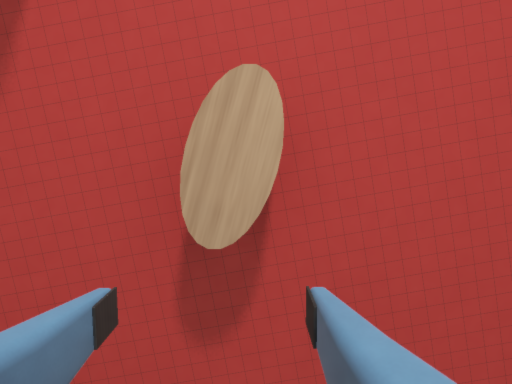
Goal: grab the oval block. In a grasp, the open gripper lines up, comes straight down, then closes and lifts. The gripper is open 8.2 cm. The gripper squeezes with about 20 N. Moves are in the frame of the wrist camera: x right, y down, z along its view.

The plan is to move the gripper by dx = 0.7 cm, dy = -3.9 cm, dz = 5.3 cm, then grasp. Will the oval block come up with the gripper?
Yes
